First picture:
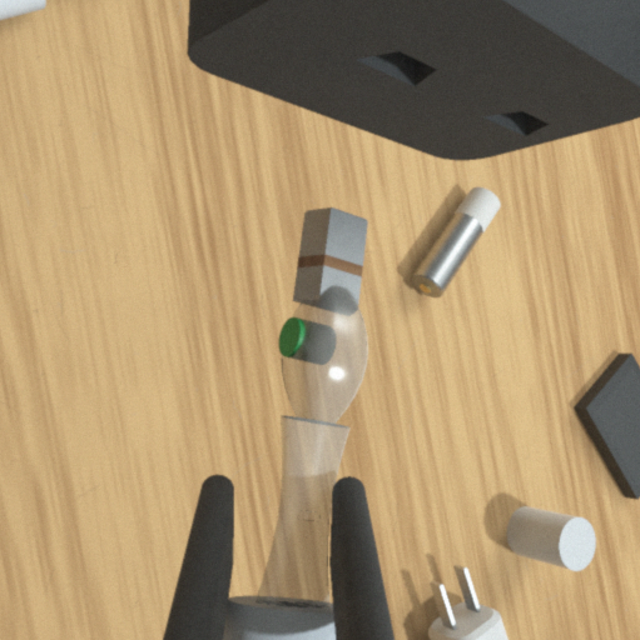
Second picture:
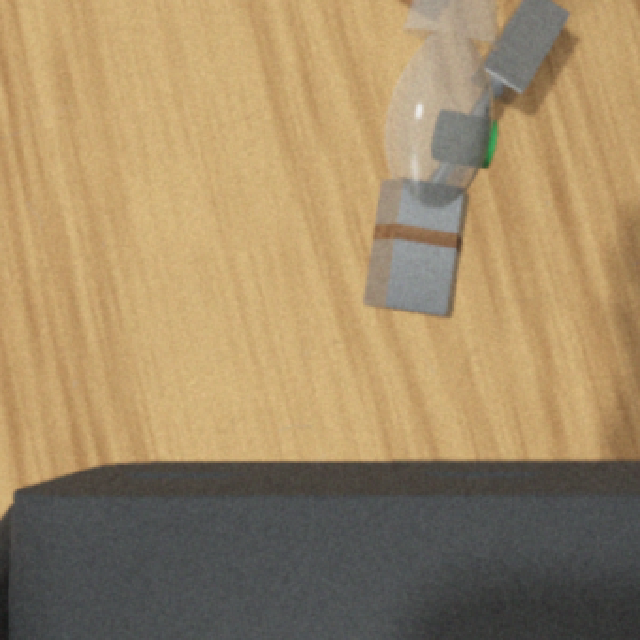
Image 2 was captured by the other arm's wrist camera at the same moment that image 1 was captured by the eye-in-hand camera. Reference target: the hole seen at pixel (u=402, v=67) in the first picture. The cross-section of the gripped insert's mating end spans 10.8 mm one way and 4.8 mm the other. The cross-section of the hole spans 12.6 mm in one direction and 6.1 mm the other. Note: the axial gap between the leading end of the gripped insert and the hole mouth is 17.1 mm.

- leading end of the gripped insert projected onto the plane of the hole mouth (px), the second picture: (411, 462)
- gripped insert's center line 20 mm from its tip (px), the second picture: (436, 143)
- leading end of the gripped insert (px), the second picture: (411, 311)

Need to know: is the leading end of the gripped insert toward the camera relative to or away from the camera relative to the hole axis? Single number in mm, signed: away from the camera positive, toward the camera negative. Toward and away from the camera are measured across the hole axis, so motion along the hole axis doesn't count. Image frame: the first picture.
18.0

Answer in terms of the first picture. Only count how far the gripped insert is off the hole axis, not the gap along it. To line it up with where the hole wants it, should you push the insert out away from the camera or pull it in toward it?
Pull in
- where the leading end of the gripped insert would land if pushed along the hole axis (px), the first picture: (343, 114)
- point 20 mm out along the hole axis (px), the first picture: (401, 205)
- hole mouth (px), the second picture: (483, 474)
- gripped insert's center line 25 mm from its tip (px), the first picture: (322, 370)
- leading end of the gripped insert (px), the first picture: (341, 216)

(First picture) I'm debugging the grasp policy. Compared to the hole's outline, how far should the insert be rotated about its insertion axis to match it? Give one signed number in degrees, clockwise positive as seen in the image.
11°

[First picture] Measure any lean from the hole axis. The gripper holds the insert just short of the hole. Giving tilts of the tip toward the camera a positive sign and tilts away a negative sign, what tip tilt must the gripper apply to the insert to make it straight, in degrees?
+6°

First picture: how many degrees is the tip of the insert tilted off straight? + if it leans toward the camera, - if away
-6°
